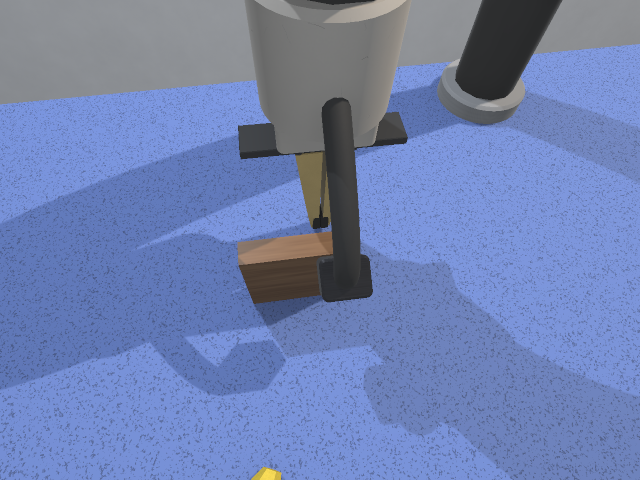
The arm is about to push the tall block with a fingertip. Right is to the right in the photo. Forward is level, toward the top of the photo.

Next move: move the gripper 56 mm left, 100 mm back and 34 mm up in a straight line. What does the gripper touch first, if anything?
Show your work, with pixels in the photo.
Path of the gripper's tip: (319, 221) to (235, 322)
Height above the table: 7 mm to 41 mm
After 52 mm, a finger hits the tall block at (288, 236).
Answer: The tall block
